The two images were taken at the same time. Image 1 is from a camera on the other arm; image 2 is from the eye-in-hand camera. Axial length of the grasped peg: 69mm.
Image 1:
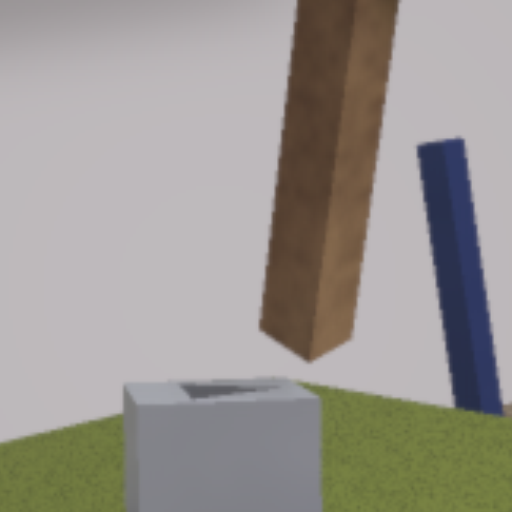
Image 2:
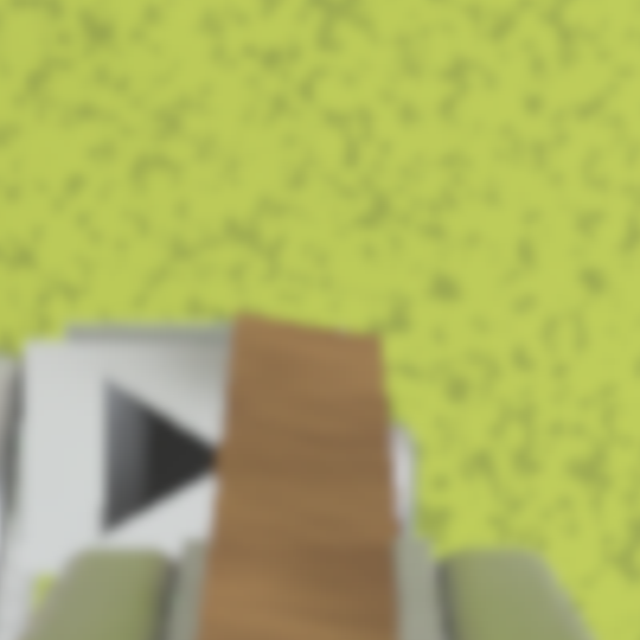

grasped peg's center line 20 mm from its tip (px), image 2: x=299, y=459

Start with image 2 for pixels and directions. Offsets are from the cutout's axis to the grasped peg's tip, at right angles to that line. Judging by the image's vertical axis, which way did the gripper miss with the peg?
Up
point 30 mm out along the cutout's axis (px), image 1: x=211, y=71
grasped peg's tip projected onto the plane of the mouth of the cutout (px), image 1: x=307, y=378
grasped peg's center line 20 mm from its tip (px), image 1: x=331, y=149

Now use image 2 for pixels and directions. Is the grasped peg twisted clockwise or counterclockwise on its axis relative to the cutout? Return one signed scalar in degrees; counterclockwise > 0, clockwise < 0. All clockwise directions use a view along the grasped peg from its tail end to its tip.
20

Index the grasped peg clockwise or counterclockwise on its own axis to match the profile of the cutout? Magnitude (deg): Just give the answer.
20 deg clockwise
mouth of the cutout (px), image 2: x=148, y=458
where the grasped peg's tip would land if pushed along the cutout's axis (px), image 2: x=305, y=363
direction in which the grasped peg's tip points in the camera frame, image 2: [-0.01, -0.16, 0.99]

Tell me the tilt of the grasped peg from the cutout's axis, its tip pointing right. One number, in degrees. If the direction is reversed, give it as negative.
-4

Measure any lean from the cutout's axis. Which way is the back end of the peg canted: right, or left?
It's canted right.
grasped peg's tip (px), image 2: x=301, y=364

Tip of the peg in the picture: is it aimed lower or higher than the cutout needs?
higher

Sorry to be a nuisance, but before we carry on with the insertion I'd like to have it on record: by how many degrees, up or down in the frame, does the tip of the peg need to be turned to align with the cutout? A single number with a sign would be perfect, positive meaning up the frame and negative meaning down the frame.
-15°
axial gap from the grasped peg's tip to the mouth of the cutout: 3.5 mm
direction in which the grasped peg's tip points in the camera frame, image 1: [-0.10, 0.95, 0.30]
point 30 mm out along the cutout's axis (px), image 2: x=73, y=480
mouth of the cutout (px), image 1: x=216, y=390
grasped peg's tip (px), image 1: x=306, y=343

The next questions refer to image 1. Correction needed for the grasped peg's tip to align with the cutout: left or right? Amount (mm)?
8.8 mm left

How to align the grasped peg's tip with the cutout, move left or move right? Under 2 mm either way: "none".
left
